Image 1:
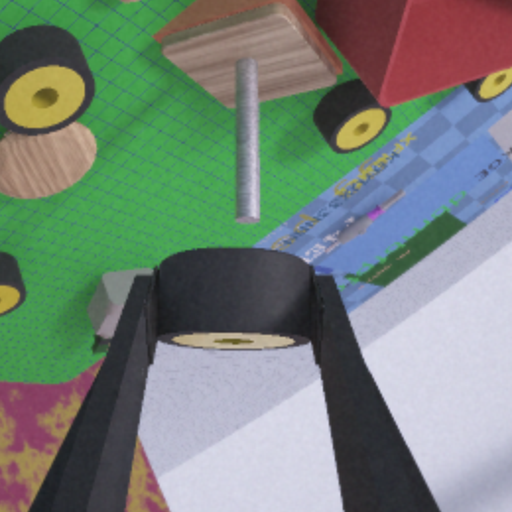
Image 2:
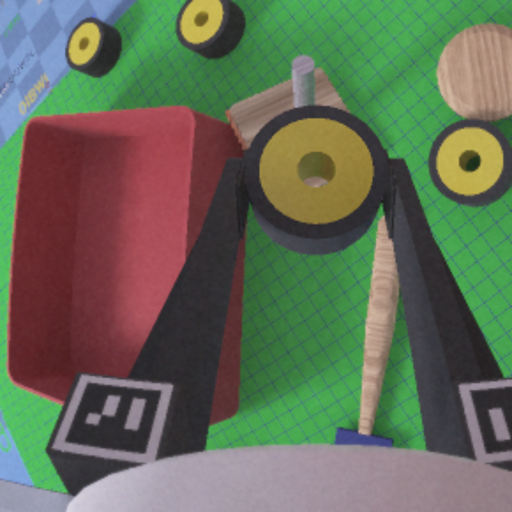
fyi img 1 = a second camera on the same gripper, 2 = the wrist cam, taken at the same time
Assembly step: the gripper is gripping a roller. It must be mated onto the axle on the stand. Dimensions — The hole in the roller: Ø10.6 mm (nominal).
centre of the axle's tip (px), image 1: [247, 220]
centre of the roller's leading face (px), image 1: [234, 266]
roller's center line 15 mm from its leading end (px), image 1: [233, 321]
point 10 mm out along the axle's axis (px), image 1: [248, 245]
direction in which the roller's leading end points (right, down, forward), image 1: [0.02, -0.94, 0.35]
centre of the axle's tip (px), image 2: [303, 64]
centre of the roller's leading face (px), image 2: [315, 192]
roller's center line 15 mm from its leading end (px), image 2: [316, 175]
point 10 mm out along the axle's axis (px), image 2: [302, 51]
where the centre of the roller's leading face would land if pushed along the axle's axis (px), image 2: [315, 224]
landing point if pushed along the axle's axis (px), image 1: [234, 149]

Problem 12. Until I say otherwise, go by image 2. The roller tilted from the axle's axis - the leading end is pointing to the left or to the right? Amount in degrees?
1° left

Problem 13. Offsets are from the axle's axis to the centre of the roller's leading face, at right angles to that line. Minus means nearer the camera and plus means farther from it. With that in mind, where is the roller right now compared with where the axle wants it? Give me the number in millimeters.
-68.4 mm

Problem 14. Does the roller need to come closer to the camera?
No.
